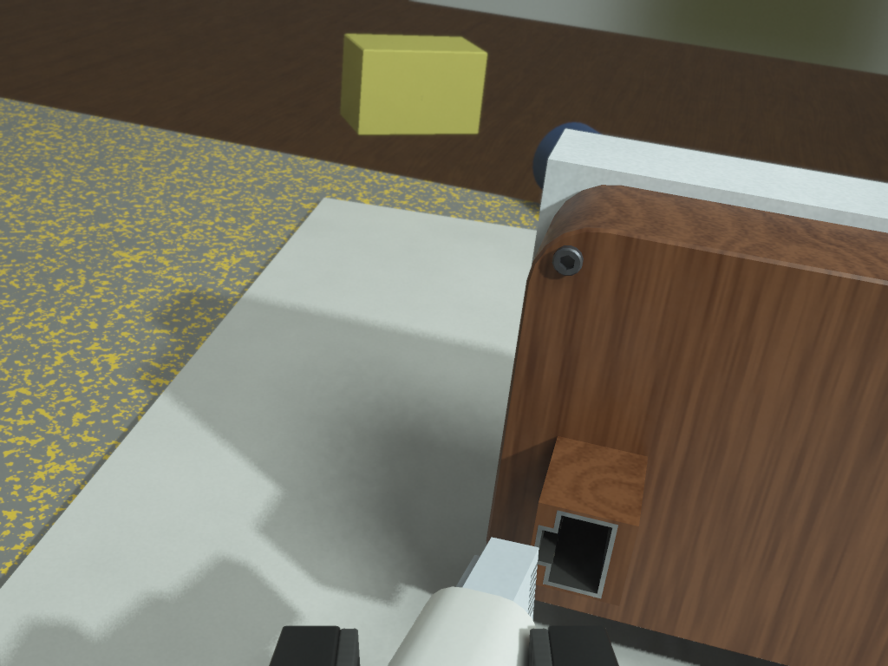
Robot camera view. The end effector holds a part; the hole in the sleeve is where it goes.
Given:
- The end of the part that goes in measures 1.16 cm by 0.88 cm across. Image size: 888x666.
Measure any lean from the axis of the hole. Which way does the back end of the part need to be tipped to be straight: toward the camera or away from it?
The back end needs to be tipped away from the camera.

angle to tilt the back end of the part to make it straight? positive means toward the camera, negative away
-7°

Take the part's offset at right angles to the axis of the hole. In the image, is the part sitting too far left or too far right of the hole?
Left

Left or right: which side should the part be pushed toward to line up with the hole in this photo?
right

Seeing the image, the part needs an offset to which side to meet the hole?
The right

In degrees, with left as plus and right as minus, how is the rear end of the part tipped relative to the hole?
+6°

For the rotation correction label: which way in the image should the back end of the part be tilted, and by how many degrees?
Right, 6°

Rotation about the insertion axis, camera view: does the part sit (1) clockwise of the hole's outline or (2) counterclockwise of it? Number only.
2

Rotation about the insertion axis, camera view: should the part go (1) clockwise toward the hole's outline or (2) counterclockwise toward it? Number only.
1

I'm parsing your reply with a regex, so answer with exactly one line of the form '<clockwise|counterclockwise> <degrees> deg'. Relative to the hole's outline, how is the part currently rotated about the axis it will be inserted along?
counterclockwise 6 deg
